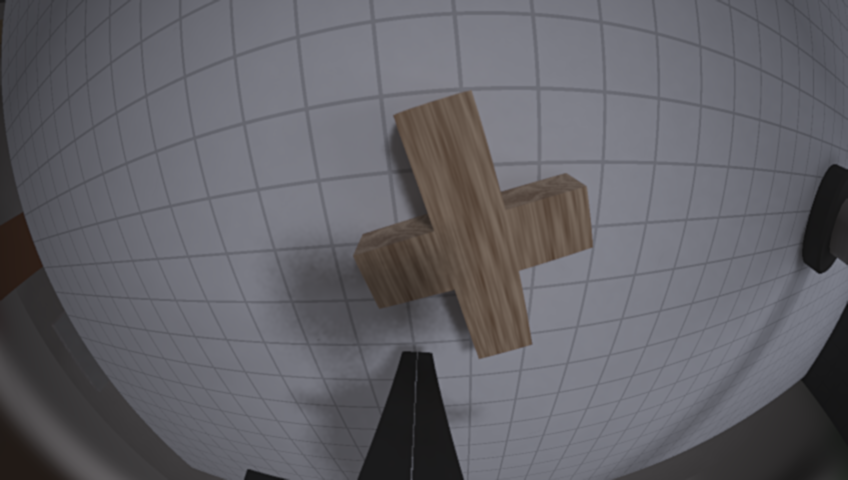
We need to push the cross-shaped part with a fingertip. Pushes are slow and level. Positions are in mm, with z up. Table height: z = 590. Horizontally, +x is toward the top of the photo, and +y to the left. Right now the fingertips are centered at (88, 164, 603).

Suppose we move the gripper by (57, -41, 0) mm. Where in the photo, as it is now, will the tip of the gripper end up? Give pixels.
(536, 232)

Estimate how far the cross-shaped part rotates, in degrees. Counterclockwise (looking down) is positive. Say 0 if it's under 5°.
42

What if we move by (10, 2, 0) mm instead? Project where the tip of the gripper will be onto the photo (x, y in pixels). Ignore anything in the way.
(412, 337)
